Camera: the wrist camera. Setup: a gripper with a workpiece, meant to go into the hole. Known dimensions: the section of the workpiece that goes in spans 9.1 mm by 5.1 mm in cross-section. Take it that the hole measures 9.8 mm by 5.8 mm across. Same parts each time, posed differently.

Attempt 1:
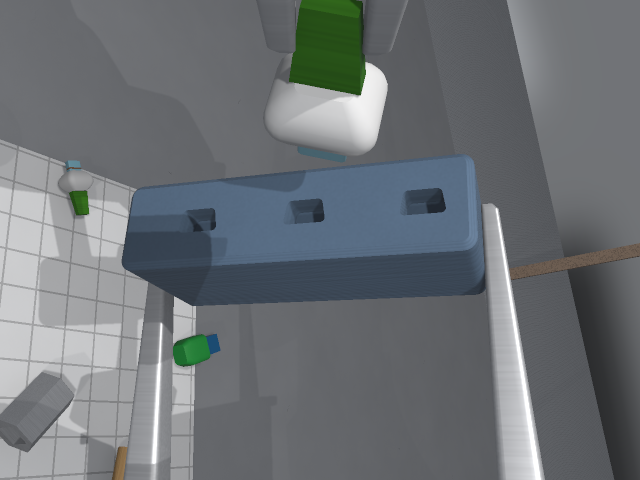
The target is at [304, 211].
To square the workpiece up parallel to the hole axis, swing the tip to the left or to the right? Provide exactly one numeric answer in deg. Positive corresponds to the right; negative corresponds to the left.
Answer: 18

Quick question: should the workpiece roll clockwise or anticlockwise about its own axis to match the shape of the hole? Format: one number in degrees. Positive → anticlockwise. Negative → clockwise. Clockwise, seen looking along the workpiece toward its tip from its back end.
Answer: 10

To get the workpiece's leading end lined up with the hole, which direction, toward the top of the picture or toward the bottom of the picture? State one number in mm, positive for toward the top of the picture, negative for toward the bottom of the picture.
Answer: -0.4

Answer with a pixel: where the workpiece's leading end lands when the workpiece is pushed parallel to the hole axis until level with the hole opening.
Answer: [357, 202]

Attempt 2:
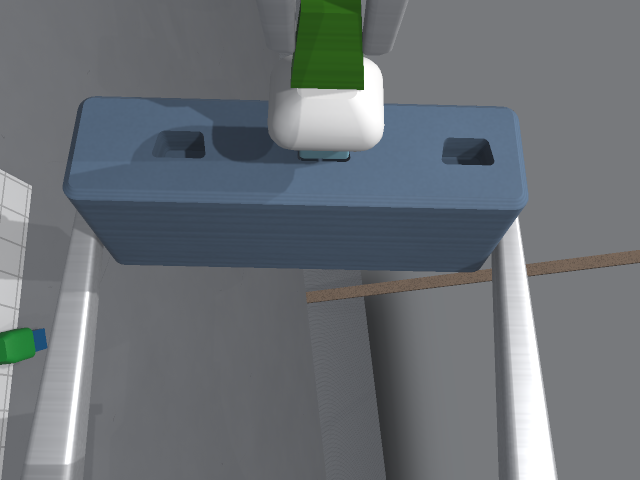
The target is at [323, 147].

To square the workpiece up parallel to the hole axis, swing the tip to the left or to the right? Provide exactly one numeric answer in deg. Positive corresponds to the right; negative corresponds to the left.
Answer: 0

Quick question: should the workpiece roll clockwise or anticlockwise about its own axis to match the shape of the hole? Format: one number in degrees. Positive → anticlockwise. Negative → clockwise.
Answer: 0

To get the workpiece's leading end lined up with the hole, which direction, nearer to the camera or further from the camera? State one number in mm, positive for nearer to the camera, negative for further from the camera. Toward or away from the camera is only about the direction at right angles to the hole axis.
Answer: 0.0

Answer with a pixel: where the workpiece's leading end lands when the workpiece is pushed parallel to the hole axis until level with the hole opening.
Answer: [323, 147]
